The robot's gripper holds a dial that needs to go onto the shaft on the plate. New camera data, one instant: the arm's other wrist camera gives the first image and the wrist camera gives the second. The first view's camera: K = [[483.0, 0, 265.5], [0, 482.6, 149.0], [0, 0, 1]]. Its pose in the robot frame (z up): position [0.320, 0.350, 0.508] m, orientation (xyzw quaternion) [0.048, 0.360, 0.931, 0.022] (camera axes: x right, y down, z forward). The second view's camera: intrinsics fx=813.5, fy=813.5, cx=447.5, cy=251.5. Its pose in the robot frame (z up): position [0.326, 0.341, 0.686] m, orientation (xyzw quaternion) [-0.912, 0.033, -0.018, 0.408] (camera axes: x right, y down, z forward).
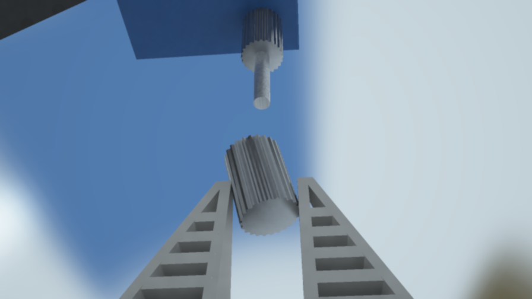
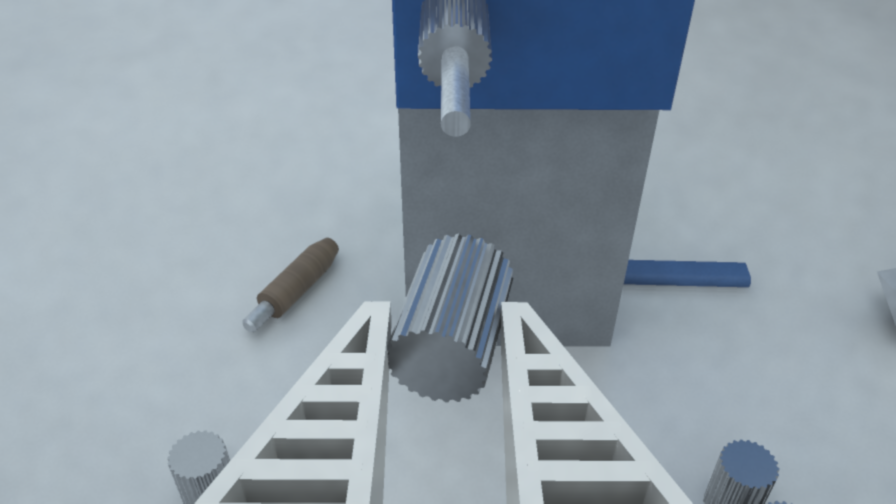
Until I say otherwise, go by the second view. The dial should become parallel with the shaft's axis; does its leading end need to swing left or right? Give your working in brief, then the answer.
Leading end at (467, 270)
20 mm back along its center line: (435, 367)
If it were straight, that would be at (469, 370)
The difference has a component of 34.0 px left
At about 7.34 px/mm, that's 34.0 / 7.34 = 4.6 mm
Its tail end leans asin(4.6 / 20) = 13° that way, so its leading end points right
So: left

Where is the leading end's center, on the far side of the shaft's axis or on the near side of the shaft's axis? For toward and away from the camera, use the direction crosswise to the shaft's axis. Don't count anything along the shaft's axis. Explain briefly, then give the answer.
The second view: leading end at (467, 270), shaft at (455, 124)
The first view: leading end at (251, 154), shaft at (261, 103)
Let g be the gap along the axis, d the offset away from the second view's camera, and s the offset to the right in the second view
s ≈ 1.5 mm
In the second view it looks 22.3 mm out along the axis: 0.54 g + 0.84 d - 0.01 s = 22.3
In the first view it looks 13.2 mm out along the axis: 0.67 g - 0.74 d + 0.09 s = 13.2
Solving: g = 28.6 mm, d = 8.2 mm
So: far side
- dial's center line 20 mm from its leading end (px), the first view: (270, 217)
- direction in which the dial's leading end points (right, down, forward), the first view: [-0.23, -0.71, 0.67]
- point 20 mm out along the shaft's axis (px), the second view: (456, 194)
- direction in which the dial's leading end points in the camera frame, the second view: [0.23, -0.64, 0.73]
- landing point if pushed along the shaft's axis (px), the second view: (464, 162)
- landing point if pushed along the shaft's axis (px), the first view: (253, 83)

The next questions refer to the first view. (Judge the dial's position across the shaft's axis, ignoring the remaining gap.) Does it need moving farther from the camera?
Yes.

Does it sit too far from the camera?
No.

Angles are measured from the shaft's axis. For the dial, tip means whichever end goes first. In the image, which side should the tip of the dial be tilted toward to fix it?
Right

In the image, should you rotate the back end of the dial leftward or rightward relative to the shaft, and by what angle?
Leftward, 13°
